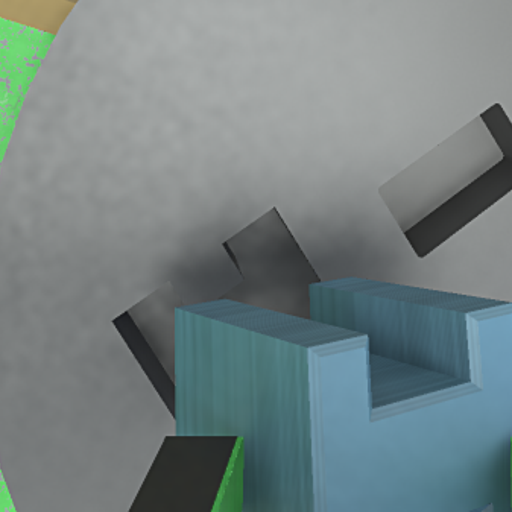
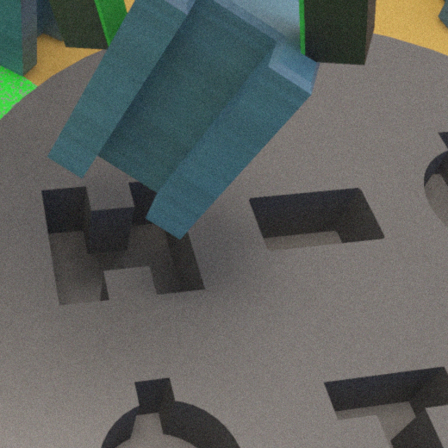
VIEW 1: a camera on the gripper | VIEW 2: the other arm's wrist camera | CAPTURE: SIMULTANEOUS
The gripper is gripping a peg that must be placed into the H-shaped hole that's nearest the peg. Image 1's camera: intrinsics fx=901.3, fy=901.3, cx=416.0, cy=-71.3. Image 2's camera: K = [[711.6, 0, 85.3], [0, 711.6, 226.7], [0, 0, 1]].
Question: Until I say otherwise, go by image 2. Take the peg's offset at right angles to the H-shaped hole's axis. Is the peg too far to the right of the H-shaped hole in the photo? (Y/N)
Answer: Y
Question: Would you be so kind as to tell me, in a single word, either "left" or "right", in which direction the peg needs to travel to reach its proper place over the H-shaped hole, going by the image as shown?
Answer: left
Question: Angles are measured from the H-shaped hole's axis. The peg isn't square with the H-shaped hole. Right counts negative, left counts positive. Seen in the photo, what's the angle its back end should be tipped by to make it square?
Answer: 20°
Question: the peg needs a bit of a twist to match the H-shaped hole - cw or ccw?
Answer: ccw
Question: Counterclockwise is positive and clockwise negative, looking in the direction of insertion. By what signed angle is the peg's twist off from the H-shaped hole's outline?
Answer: -32°
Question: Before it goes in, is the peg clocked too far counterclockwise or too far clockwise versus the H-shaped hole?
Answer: clockwise
